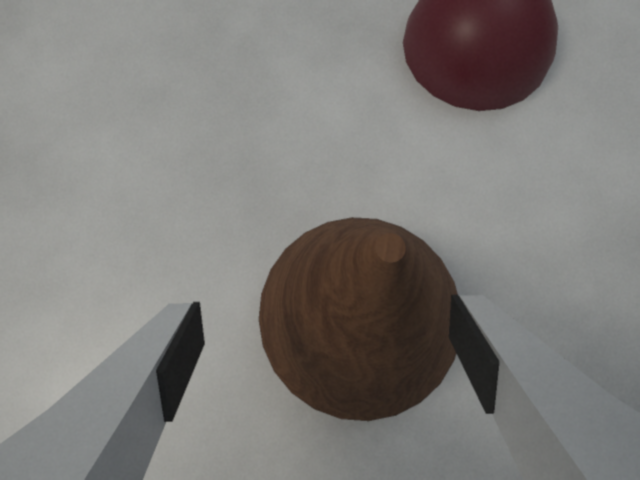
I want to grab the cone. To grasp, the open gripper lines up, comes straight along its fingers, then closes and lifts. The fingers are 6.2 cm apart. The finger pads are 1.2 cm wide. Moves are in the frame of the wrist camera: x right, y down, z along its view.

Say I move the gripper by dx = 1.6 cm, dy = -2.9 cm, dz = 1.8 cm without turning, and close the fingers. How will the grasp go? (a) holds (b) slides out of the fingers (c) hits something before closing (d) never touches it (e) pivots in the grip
b
